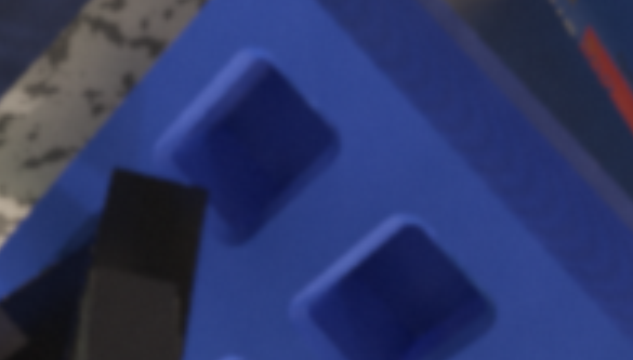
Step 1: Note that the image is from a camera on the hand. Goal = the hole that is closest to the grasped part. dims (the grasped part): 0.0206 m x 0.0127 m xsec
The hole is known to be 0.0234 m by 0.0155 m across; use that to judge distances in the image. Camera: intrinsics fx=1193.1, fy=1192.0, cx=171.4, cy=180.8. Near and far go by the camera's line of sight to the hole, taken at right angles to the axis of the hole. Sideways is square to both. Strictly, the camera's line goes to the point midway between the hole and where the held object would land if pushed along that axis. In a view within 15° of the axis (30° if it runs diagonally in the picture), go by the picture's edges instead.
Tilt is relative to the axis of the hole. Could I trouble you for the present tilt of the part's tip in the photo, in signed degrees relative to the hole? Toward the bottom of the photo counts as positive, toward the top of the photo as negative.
-29°
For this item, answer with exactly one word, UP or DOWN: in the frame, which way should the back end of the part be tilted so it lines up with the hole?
UP
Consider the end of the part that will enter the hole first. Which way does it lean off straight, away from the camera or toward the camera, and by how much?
Away from the camera, 5°
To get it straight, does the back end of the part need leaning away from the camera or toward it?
Away from the camera
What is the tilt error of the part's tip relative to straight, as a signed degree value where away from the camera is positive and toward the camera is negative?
+5°
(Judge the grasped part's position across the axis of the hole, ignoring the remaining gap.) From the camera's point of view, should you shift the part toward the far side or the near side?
The near side
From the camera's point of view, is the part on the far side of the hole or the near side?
The far side
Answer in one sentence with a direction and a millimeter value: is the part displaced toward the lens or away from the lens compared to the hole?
It is displaced 9.1 mm away from the lens.
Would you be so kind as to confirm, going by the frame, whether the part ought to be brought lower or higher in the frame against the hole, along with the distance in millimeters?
Higher, 1.7 mm
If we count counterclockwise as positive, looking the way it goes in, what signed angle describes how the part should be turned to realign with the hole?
-22°
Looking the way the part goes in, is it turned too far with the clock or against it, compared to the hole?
Against it
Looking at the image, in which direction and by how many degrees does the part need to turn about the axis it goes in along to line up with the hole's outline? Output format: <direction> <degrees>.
clockwise 22
